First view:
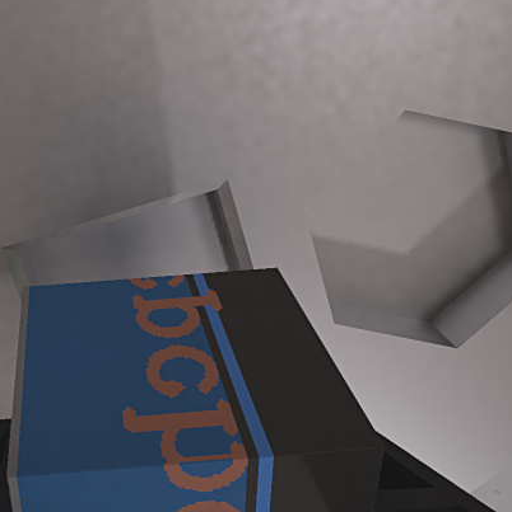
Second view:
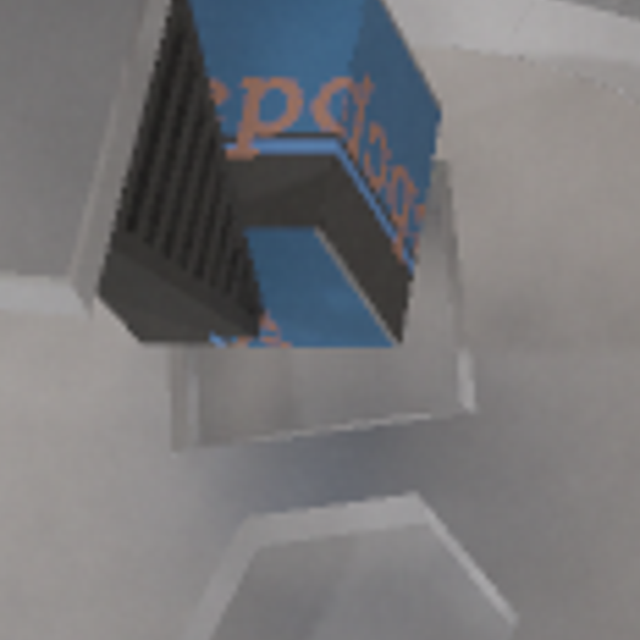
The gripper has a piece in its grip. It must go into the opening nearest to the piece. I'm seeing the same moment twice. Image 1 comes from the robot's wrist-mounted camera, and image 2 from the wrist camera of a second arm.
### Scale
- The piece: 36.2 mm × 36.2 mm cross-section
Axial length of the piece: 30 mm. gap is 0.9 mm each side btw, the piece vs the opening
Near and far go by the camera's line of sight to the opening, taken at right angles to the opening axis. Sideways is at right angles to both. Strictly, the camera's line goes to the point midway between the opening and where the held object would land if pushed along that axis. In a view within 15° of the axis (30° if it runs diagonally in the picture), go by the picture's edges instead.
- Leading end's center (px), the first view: (152, 375)
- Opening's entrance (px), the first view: (147, 316)
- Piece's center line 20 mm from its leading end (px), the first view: (177, 498)
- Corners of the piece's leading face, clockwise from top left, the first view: (22, 286), (277, 267), (264, 452), (44, 469)
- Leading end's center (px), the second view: (294, 226)
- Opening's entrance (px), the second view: (314, 302)
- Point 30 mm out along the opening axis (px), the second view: (270, 183)
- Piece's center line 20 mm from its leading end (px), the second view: (236, 144)
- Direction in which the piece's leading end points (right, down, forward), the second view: [0.19, 0.38, 0.90]
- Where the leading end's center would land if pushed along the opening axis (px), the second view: (320, 297)
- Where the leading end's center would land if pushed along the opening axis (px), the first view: (142, 313)
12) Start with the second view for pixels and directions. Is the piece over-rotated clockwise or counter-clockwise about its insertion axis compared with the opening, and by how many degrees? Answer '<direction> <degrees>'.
clockwise 14
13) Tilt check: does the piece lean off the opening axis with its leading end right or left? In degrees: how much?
Right, 9°
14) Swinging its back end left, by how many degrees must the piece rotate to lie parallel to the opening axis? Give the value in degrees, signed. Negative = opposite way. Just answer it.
-9
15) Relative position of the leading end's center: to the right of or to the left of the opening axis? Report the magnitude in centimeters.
Right, 0.10 cm
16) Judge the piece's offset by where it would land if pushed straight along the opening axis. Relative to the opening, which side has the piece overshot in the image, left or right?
Right
